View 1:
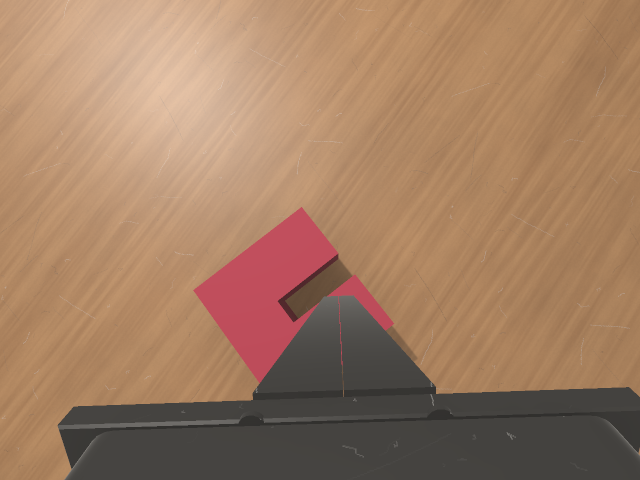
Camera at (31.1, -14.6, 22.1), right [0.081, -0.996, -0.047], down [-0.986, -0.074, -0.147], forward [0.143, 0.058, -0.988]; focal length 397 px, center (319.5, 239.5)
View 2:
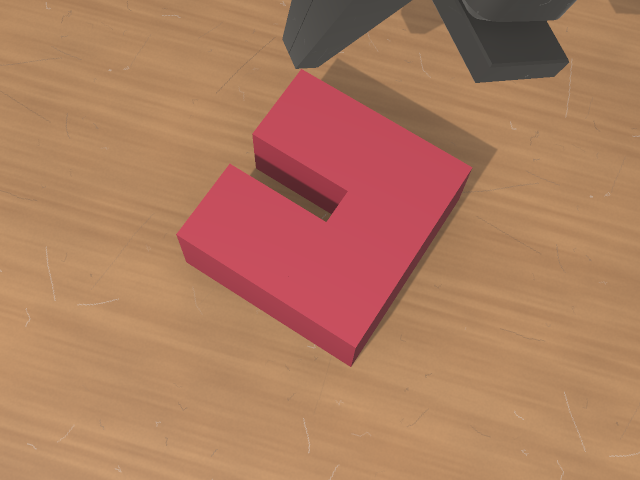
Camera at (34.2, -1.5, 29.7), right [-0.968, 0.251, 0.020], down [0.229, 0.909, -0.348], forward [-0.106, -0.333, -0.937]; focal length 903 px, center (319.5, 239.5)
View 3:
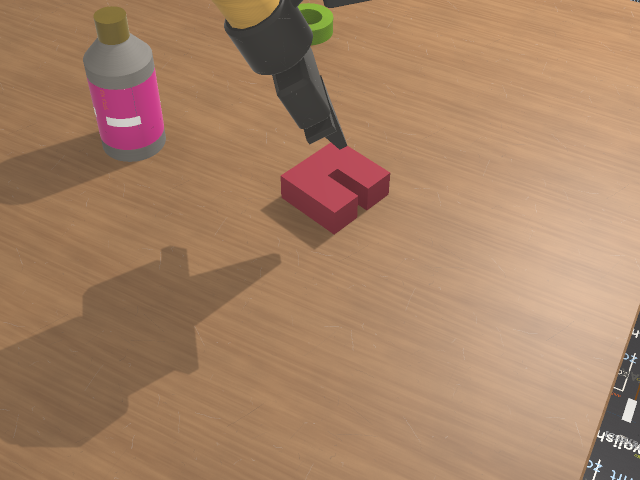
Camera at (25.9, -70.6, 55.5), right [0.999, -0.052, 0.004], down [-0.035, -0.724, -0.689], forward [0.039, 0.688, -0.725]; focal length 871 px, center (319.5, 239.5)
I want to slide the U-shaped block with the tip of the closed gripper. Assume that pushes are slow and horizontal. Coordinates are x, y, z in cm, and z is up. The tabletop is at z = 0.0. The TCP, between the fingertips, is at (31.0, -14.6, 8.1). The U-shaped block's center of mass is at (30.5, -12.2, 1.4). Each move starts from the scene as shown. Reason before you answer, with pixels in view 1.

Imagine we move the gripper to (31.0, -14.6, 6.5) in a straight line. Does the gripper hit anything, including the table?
Path of the gripper's tip: (339, 304) to (339, 303)
Height above the table: 8.1 cm to 6.5 cm
Nothing is in the way.
Answer: No.

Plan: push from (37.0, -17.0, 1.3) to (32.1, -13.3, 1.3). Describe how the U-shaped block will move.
Center of mass: (292, 308)
Path: (392, 193) to (316, 279)
Looking along the push, its line passes 0.1 cm right of the center of mass.
That leaves almost no lever to turn it.
Answer: It slides along with almost no turn.
